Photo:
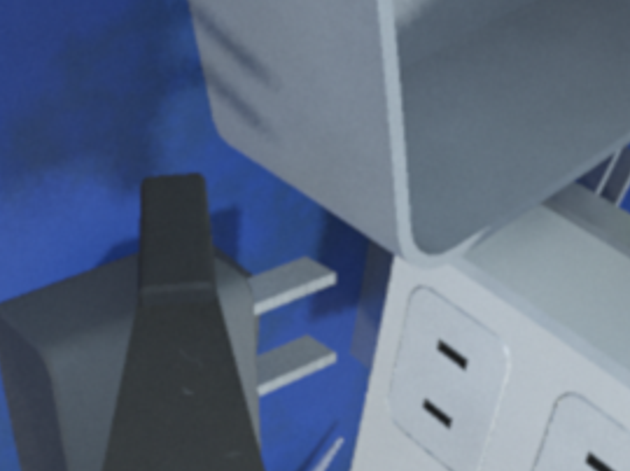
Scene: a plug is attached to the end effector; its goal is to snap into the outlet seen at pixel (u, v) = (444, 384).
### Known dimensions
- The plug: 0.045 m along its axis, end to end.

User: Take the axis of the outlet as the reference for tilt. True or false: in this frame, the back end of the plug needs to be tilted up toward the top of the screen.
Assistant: True
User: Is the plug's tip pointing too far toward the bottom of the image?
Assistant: No
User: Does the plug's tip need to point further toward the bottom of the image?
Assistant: Yes
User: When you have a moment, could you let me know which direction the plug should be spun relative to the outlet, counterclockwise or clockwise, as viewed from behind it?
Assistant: Clockwise
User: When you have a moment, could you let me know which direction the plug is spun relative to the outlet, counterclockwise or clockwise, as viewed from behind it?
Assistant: Counterclockwise
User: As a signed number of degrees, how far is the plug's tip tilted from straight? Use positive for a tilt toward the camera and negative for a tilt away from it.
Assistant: +4°
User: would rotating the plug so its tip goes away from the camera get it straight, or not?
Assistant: yes
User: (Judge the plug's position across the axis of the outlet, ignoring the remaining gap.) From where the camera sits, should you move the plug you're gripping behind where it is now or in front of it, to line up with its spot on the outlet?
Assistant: Behind
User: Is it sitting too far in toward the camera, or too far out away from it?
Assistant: Too far in toward the camera
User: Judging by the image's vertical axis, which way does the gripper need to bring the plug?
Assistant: Down
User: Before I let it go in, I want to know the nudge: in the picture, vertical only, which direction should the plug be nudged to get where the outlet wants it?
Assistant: Down
